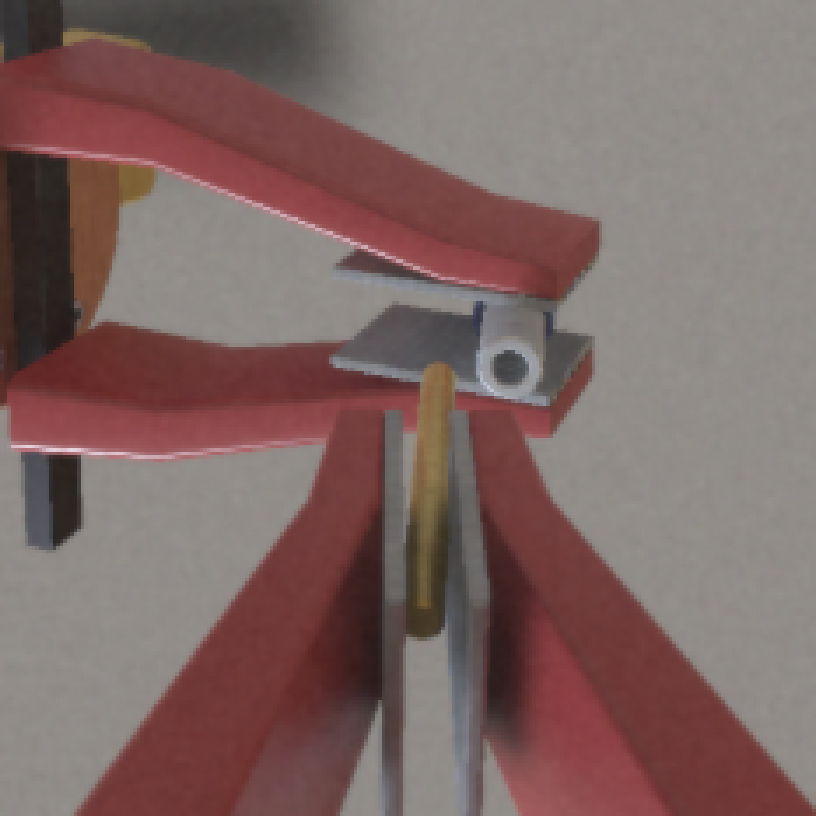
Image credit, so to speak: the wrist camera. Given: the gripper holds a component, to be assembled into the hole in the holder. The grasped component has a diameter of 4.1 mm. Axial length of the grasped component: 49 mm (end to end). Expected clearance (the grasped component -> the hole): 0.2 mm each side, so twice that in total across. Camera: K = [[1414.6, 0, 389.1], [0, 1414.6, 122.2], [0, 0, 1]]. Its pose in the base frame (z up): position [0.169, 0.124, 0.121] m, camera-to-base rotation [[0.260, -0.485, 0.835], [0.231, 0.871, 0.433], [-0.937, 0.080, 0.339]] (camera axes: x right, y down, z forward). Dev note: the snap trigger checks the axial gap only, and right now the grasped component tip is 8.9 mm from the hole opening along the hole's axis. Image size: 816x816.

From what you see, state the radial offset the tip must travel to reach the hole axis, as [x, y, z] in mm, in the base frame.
[0.6, 4.0, -7.5]

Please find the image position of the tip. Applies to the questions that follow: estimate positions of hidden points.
x=439, y=376

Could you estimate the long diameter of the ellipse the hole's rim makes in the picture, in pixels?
37 px

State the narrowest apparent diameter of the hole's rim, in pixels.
34 px

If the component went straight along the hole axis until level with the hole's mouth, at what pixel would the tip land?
x=444, y=347

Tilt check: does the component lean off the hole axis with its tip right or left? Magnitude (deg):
Left, 3°

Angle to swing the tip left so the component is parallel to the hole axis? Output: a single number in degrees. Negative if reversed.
-3

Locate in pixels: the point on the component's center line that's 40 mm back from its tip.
x=425, y=565

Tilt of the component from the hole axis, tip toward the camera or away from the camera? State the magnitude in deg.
Toward, 1°

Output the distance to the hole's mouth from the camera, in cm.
17.9 cm

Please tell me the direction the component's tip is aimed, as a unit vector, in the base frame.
[0.95, 0.21, 0.25]

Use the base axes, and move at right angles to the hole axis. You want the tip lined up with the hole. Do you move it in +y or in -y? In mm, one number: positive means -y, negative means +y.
-4.0

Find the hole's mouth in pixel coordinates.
x=510, y=368

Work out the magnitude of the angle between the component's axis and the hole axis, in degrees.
3°
